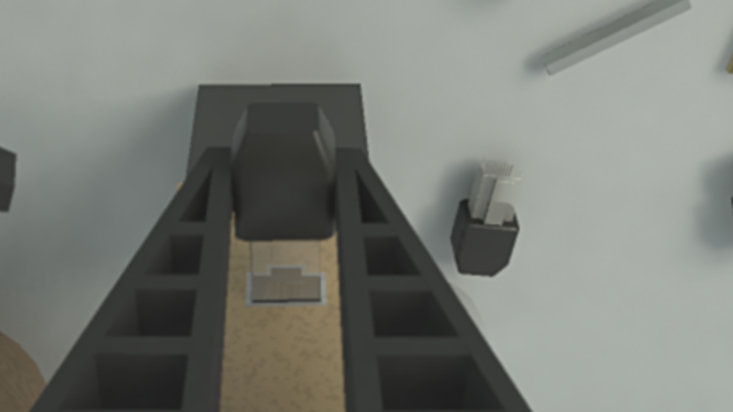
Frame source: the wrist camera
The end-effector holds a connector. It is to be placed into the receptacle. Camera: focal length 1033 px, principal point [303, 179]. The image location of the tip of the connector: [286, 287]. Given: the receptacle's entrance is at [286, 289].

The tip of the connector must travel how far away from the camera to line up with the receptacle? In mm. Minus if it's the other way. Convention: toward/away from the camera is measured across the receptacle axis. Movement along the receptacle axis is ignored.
-0.2

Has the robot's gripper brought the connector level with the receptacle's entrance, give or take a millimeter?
yes

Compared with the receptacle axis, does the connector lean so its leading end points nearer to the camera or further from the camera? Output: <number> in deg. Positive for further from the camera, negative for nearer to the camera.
0

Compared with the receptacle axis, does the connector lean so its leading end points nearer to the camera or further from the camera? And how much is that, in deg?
0°
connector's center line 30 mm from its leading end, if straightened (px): [283, 142]
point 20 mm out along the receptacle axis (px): [284, 196]
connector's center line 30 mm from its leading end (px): [283, 142]
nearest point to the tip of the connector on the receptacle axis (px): [286, 288]

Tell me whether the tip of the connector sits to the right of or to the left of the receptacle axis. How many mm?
0.0 mm

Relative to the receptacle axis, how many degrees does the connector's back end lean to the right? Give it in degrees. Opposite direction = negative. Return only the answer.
0
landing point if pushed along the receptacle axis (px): [286, 288]
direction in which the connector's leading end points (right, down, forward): [0.01, 0.82, 0.57]
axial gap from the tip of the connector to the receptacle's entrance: 0.2 mm
